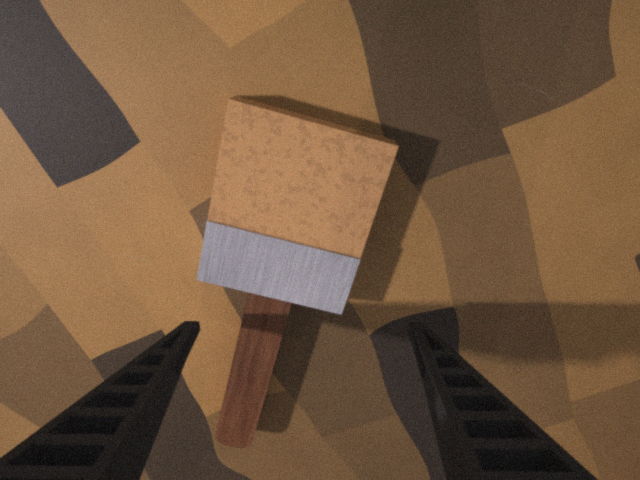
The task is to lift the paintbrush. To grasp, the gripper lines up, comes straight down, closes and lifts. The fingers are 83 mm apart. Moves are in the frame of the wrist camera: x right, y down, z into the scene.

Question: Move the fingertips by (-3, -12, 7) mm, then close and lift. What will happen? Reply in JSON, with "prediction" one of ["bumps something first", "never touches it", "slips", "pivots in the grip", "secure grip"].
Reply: {"prediction": "secure grip"}

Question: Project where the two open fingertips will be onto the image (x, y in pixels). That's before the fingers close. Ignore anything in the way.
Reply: (198, 292) and (398, 293)

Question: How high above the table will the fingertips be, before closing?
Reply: 8 mm

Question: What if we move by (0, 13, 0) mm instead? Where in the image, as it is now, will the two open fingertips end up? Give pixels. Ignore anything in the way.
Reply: (200, 356) and (409, 358)
